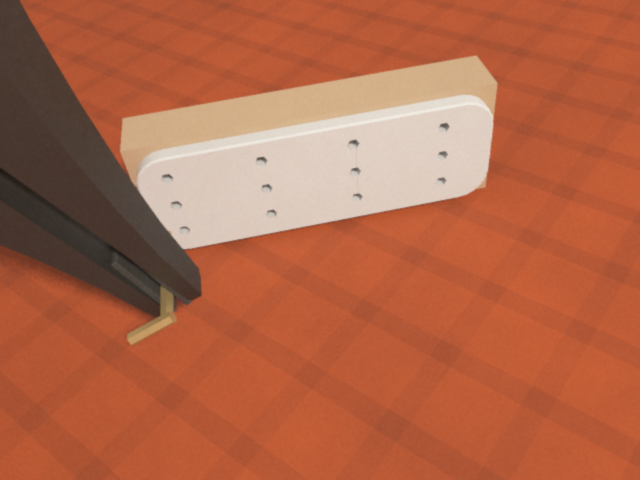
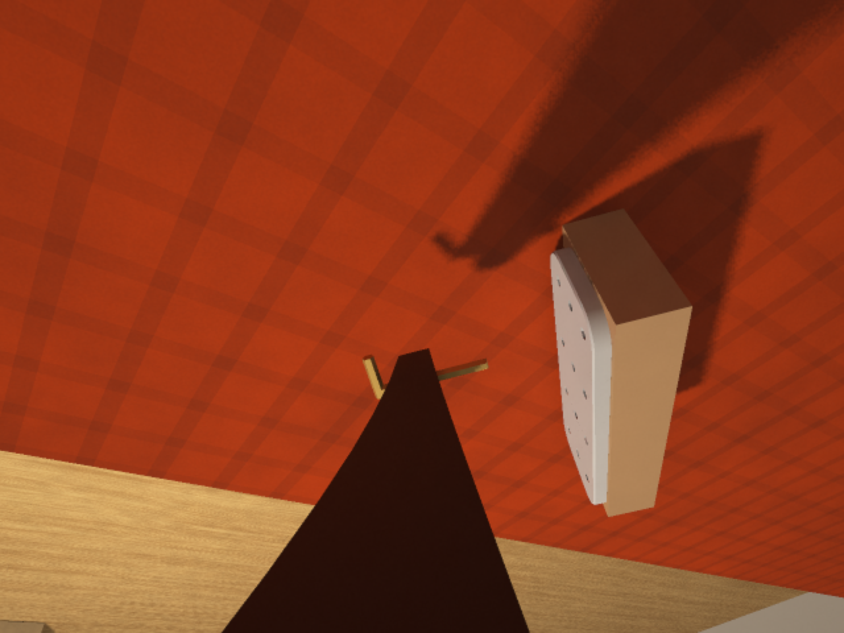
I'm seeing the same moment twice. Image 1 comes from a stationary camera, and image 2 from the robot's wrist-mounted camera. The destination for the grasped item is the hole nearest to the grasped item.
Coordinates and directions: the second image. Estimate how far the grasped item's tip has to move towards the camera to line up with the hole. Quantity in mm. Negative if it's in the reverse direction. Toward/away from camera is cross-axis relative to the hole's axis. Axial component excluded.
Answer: -1.2
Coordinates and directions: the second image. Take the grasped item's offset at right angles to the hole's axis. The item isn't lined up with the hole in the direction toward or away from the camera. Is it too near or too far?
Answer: Too near
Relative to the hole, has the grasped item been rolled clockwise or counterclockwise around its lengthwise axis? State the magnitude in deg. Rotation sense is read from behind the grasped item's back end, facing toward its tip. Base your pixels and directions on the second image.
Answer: 24° counterclockwise
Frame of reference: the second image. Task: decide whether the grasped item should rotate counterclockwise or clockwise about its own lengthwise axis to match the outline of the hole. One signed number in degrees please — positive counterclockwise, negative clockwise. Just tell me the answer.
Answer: -24
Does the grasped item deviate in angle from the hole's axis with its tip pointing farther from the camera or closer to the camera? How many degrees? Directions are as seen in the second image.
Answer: 0°
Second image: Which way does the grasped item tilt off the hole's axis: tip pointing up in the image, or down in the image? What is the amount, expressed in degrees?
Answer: 0°
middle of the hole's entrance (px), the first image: (167, 178)
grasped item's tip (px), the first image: (166, 233)
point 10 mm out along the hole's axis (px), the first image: (167, 199)
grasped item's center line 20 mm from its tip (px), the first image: (166, 286)
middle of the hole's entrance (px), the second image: (583, 333)
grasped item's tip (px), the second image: (487, 363)
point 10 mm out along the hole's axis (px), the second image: (547, 342)
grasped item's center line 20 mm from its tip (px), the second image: (417, 381)
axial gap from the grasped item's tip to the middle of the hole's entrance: 27.3 mm
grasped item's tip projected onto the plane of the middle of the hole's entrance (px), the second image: (585, 338)
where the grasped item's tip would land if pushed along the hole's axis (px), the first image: (165, 173)
